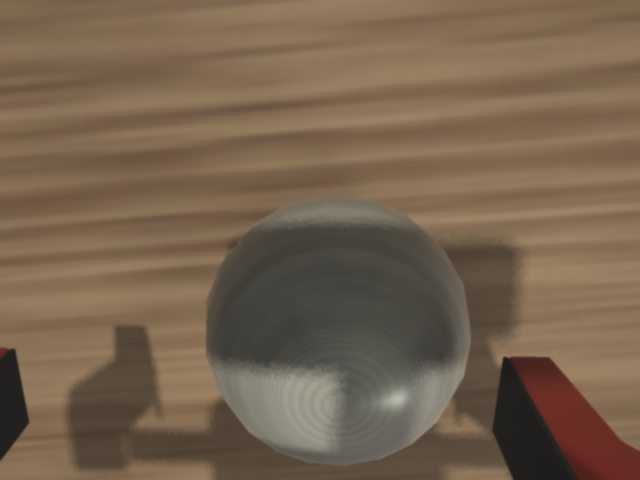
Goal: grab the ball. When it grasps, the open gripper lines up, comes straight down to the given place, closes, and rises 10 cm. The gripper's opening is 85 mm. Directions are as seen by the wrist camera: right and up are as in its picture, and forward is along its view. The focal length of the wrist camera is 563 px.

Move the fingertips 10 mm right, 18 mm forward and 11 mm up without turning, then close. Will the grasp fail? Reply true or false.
false

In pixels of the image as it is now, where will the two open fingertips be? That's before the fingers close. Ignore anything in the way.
(117, 314) and (519, 321)

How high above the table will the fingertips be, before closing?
37 mm
